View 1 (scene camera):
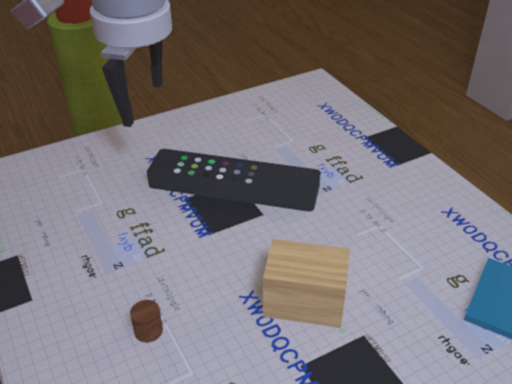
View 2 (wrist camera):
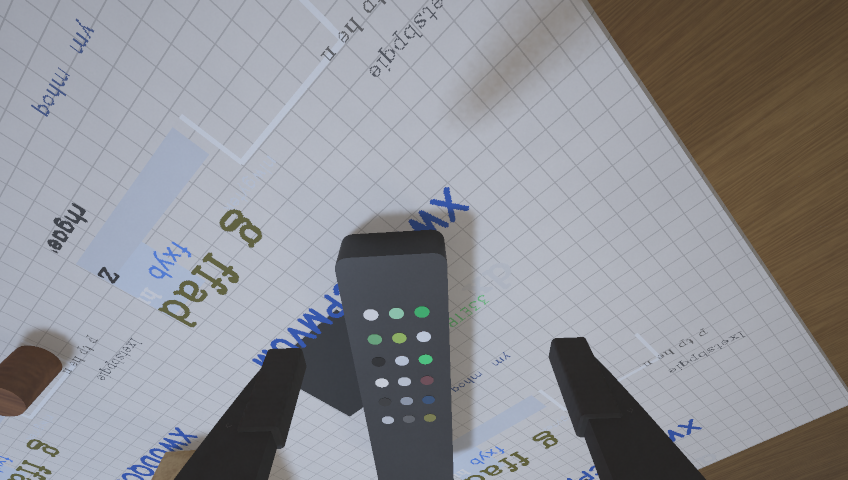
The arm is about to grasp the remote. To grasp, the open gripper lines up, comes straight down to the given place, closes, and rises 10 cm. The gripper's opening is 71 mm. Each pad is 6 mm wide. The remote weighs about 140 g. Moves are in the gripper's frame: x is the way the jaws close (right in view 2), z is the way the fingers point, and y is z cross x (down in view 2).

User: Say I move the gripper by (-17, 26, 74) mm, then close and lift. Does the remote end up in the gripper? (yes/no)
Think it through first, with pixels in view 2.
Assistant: Open fingertips: (312, 277) and (462, 271)
Their height above the table: 8 mm
Way in: clear.
The fingers overlap it by 11 mm from their tips.
Width at the pads: 49 mm
Once gripped, the pads press on it head-on.
Weight: about 140 g
Center of mass: (406, 381), 74 mm horizontally from the middle of where it's gripped
The pads can hold that.
Answer: yes
